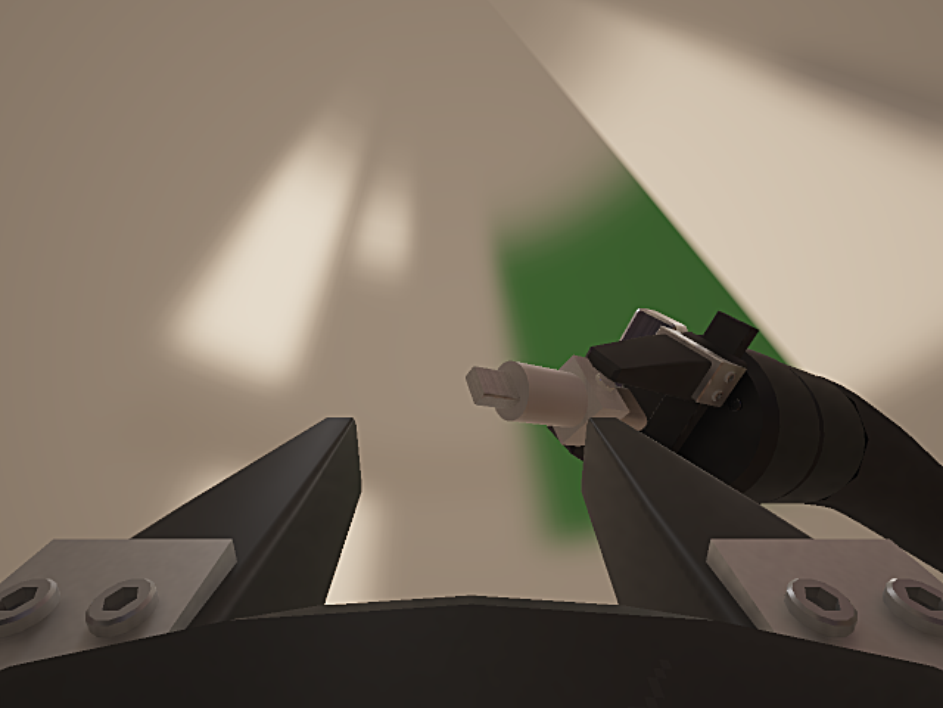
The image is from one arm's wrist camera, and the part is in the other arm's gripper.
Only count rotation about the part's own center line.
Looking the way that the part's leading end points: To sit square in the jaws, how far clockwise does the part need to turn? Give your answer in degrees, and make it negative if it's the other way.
19
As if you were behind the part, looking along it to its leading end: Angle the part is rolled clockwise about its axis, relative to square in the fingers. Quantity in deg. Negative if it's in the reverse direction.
-19
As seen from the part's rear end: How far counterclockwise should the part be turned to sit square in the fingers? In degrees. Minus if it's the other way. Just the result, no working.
-19
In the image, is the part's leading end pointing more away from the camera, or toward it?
toward
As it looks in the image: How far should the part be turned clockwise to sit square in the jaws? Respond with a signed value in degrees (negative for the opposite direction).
-19
